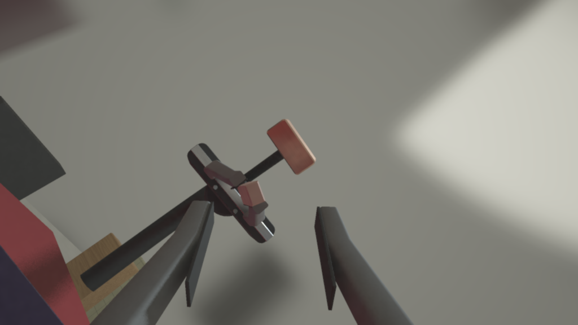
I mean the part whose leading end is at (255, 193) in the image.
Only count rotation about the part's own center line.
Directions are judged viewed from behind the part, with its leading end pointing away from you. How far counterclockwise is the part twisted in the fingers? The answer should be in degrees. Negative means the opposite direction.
18.8
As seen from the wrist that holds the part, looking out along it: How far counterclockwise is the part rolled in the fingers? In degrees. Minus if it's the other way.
18.8
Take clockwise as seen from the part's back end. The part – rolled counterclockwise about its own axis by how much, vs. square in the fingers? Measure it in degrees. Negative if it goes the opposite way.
18.8
